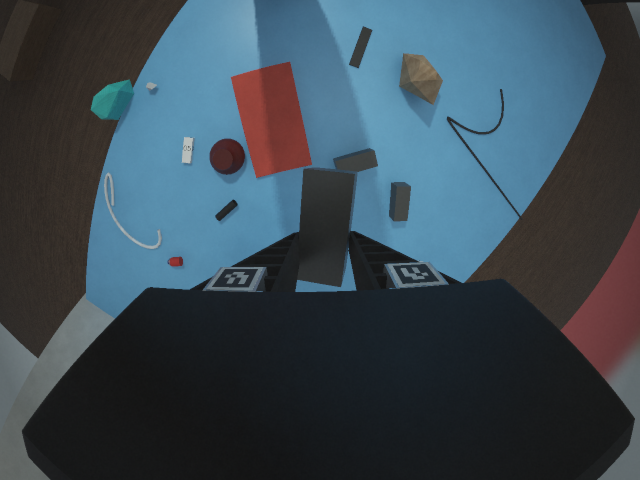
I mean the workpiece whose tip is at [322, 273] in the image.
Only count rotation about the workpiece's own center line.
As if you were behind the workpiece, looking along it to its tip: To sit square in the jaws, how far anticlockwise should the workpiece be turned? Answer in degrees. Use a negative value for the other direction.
11.1
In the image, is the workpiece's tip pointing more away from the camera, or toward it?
Away
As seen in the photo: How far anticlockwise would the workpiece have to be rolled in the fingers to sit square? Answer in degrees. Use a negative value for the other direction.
11.1
